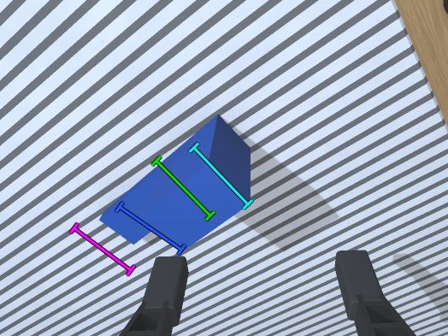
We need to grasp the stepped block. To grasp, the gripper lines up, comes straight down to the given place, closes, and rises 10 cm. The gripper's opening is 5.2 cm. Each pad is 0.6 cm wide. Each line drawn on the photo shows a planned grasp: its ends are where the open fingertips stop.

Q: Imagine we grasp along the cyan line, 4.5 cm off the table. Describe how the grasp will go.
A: It's held firmly, and lifts cleanly.
